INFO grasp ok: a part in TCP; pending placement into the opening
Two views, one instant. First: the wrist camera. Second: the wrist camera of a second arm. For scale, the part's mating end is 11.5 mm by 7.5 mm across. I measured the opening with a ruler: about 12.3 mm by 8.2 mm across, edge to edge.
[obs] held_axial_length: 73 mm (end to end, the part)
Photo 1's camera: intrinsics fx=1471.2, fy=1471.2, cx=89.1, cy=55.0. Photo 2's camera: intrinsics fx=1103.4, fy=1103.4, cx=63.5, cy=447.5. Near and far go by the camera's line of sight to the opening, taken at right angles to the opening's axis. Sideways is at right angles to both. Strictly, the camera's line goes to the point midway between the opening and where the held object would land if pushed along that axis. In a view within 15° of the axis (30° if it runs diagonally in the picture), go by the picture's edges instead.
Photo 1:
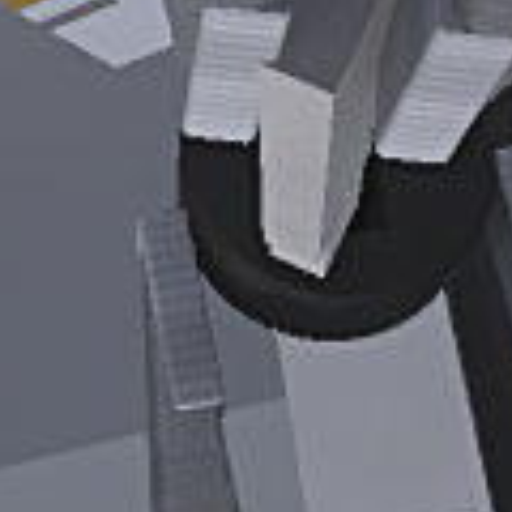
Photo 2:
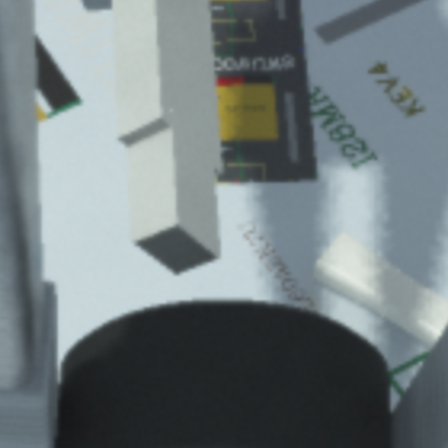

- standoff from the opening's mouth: 1.13 cm
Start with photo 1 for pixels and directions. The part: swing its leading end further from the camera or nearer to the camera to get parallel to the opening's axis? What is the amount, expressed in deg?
nearer, 2 degrees
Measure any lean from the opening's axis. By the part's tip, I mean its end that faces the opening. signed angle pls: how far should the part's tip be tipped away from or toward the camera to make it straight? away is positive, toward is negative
-2°
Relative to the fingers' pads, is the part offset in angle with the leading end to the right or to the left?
right
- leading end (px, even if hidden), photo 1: (314, 229)
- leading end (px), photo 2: (176, 250)
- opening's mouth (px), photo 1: (353, 191)
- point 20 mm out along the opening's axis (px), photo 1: (372, 143)
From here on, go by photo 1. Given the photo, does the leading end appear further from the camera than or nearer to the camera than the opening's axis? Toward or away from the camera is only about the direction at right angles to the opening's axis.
nearer
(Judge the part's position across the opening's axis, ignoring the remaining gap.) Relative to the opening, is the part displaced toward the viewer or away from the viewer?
Toward the viewer
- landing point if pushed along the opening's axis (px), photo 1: (306, 252)
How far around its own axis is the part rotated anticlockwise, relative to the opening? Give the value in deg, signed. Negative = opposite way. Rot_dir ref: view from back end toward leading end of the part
-32
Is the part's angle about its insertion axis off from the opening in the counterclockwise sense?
No.
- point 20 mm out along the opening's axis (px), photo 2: (233, 231)
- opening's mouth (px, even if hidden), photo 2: (231, 353)
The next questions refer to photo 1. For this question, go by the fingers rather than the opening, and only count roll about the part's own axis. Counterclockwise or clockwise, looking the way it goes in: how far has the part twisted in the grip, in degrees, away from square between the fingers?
clockwise, 20 degrees
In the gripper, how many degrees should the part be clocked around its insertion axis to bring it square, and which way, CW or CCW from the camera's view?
20° CCW
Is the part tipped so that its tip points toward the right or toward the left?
Its tip points toward the right.
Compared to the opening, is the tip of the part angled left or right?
Right.
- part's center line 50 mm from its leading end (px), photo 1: (325, 95)
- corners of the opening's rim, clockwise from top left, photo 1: (319, 154), (375, 149), (388, 229), (331, 234)
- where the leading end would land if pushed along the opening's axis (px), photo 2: (173, 324)
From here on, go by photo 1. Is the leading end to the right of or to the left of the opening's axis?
left
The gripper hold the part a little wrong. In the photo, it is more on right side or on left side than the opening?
Left side
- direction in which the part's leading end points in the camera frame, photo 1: [0.12, 0.39, 0.91]
